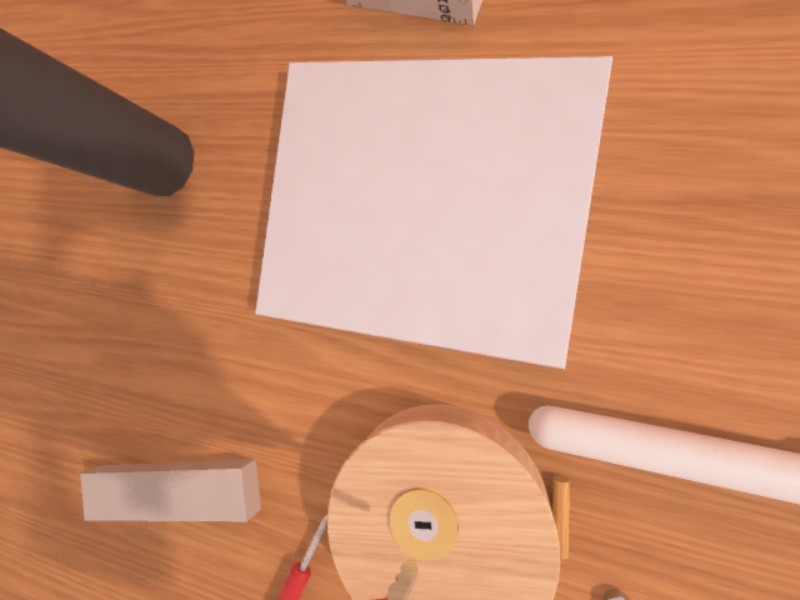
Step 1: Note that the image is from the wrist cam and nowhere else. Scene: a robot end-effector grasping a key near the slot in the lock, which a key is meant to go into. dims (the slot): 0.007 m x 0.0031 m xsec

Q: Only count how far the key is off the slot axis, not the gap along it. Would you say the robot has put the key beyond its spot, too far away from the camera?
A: Yes
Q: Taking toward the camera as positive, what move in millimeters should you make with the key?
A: 1.7 mm
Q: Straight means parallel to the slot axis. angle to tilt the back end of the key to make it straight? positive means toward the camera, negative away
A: -4°
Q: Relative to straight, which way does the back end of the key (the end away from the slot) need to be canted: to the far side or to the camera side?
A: Far side
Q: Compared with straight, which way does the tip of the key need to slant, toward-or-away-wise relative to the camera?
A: Toward the camera
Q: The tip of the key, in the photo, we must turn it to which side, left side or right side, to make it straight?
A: left
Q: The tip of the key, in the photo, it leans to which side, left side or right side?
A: right
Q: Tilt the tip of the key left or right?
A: Left
